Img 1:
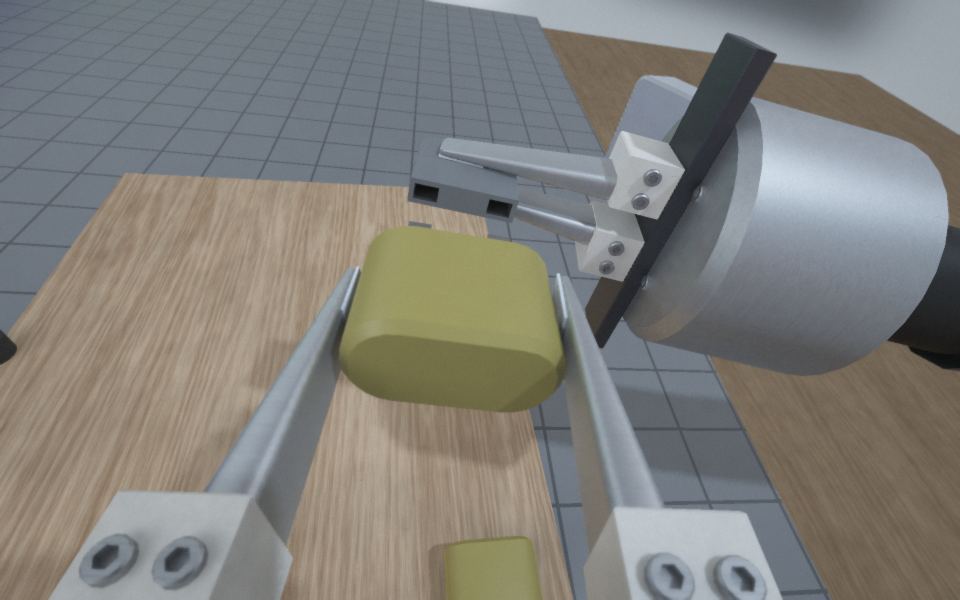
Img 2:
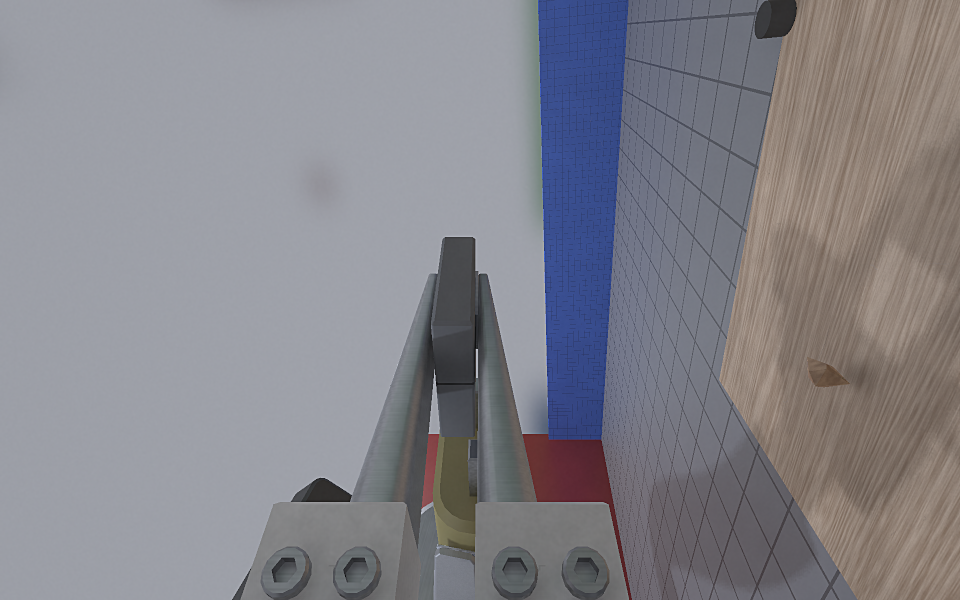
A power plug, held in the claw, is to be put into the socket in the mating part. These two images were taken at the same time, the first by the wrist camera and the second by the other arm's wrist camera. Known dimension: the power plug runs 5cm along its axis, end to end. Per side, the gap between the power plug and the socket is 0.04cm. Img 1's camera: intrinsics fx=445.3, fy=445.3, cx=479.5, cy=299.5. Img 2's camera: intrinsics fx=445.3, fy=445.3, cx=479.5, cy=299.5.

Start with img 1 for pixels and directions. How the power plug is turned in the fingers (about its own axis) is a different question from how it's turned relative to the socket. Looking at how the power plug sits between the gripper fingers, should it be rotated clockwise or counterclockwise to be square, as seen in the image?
Counterclockwise

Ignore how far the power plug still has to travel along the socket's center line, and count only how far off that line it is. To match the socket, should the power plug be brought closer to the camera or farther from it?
Closer

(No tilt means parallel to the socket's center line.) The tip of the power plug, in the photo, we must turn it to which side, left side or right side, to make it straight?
right
